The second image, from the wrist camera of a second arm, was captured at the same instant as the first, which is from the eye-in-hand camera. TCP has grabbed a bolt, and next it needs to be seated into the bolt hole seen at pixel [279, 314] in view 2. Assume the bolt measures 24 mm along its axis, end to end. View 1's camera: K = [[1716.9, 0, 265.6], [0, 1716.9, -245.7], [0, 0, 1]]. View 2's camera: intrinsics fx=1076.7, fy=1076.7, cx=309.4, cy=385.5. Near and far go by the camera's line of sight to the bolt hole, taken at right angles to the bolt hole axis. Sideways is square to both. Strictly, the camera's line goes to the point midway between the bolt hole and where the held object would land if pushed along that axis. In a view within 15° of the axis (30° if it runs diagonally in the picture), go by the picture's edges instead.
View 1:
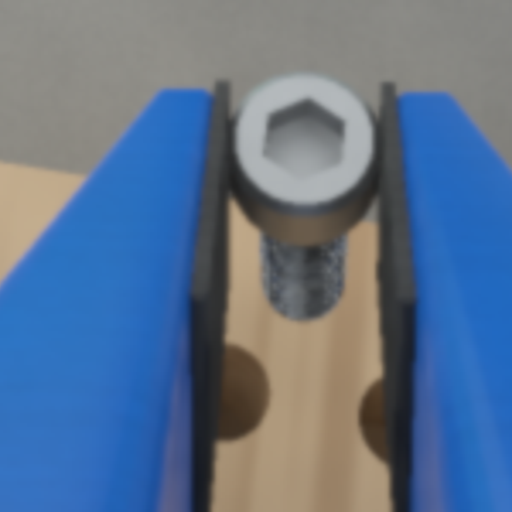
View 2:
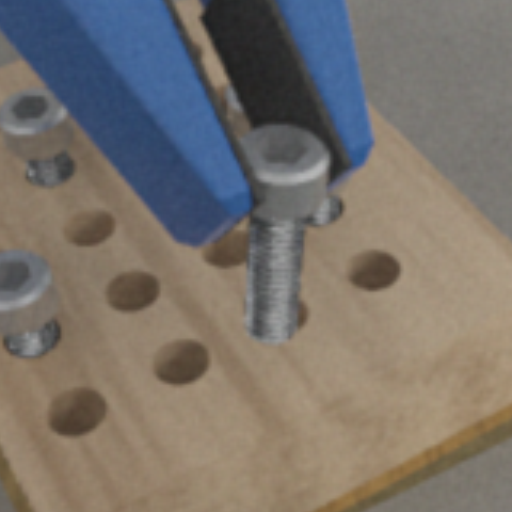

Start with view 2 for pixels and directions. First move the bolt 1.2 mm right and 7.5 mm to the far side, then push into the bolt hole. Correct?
No. Swing the bolt's tail end 7 deg left and 4 deg to the near side, pivoting on its tip. Then make that move, and push it straight in.
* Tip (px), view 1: (303, 282)
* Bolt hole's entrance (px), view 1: (221, 391)
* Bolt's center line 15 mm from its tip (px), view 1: (304, 197)
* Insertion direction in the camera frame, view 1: [-0.13, 0.60, 0.79]
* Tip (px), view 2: (270, 327)
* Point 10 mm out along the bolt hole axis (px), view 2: (273, 256)
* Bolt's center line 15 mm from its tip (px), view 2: (277, 221)
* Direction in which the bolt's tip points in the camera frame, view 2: [-0.07, 0.67, 0.73]
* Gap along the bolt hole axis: 6.5 mm
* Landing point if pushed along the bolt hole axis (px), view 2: (274, 363)
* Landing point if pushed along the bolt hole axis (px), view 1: (289, 314)
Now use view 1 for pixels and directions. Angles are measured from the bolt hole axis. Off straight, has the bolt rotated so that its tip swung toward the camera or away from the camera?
Away from the camera
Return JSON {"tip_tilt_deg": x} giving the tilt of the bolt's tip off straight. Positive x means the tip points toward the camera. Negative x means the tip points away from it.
{"tip_tilt_deg": -3}
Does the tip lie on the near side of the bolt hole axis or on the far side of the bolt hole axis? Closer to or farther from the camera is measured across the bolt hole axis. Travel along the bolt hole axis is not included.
Far side
